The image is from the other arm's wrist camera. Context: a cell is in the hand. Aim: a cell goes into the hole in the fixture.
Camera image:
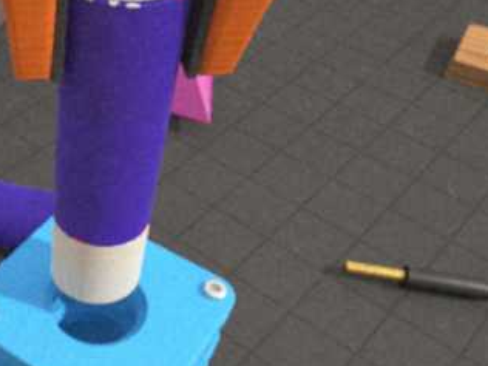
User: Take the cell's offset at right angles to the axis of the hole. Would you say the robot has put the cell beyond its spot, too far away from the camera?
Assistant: Yes

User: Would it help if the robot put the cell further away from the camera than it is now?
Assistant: No

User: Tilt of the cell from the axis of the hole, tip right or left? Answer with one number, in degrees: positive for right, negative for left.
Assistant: 1

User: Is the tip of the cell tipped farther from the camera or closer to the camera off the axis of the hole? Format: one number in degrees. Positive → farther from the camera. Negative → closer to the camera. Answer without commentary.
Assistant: -2

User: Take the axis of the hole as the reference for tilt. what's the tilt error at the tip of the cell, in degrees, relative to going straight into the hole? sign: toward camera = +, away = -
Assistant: +2°

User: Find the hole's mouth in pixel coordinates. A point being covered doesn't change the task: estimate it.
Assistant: (95, 303)

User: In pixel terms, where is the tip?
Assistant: (94, 270)

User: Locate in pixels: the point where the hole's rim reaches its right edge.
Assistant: (139, 309)

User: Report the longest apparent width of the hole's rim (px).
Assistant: 89 px

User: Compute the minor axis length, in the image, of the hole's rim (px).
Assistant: 69 px

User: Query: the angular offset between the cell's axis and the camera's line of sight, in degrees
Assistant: 43°

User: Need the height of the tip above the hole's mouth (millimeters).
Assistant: 7.0 mm

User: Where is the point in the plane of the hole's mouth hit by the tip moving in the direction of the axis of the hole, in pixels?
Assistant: (92, 289)
